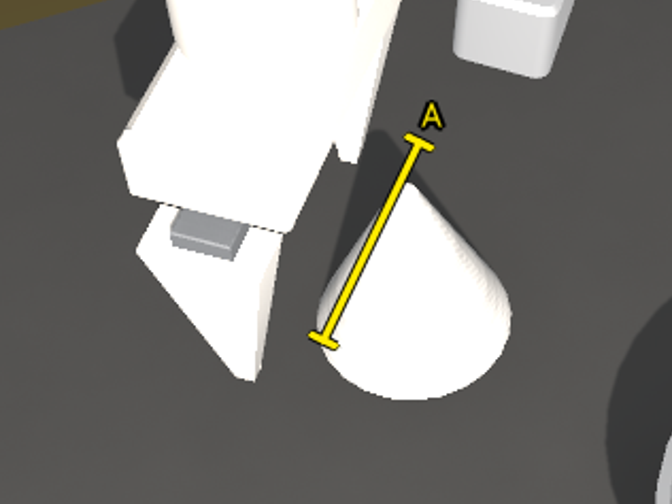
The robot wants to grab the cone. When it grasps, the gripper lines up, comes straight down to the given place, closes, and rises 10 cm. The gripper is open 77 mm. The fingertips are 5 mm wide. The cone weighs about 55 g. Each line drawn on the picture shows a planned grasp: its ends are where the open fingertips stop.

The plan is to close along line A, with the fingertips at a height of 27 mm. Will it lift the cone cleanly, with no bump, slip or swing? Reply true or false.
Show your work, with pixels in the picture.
Open fingertips: [323, 340] and [419, 142]
Way in: clear.
The fingers overlap it by 15 mm from their tips.
They meet a corner or a slope.
That's too steep for friction to hold.
Answer: false
